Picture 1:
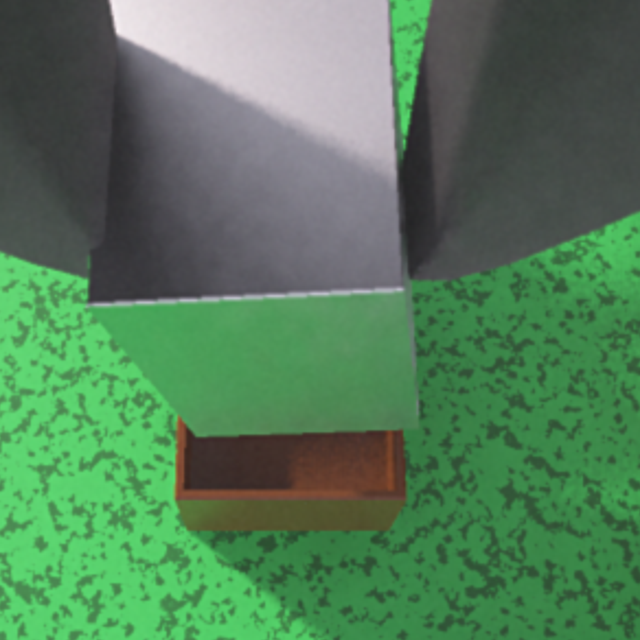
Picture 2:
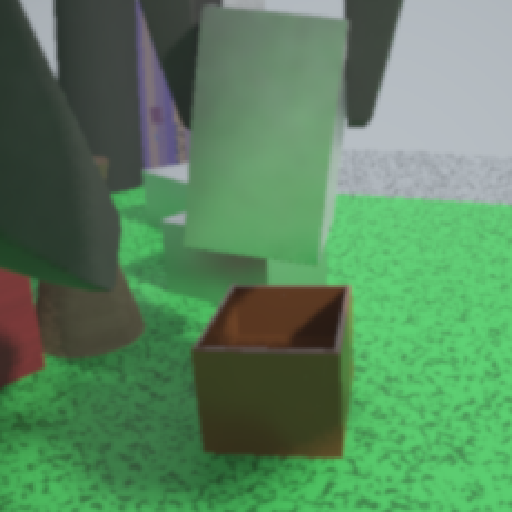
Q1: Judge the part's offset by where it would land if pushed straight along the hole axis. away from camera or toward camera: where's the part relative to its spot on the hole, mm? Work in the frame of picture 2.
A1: toward camera, 1.6 mm

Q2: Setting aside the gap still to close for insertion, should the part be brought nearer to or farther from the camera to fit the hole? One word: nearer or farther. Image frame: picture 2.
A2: farther

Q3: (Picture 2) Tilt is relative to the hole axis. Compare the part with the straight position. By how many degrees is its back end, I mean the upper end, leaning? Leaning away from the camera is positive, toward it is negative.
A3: -2°

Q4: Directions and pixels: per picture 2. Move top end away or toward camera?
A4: away

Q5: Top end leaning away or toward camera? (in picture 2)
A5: toward

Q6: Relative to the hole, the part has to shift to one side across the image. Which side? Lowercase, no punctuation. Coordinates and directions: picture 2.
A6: right

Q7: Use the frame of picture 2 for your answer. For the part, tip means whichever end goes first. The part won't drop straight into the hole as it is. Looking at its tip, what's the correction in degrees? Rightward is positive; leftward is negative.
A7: +8°

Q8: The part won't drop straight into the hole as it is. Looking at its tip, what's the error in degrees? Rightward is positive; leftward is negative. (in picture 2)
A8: -8°
